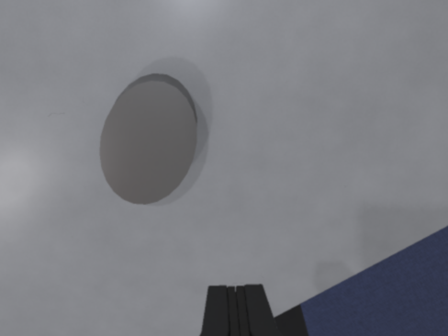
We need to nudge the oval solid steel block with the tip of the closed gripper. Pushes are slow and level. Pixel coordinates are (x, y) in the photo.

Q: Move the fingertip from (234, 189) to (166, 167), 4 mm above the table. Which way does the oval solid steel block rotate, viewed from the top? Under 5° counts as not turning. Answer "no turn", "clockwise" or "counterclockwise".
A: clockwise
